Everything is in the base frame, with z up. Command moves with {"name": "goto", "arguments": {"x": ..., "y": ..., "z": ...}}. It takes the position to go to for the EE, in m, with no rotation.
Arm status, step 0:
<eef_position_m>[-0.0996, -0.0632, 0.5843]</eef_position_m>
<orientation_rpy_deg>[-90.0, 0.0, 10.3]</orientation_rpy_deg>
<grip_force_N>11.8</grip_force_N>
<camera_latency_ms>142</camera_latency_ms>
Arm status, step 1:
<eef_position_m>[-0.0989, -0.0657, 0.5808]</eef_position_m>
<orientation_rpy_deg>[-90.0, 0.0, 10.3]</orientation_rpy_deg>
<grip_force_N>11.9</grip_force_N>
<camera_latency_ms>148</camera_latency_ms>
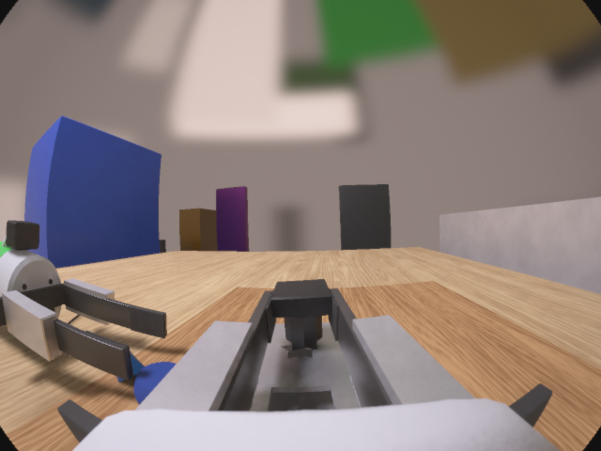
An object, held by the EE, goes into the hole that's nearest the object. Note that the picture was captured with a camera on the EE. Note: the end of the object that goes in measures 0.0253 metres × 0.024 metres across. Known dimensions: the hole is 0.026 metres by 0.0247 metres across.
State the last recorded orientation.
[-90.0, 0.0, 10.3]
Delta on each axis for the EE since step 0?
[0.0007, -0.0025, -0.0035]
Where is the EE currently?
[-0.0989, -0.0657, 0.5808]
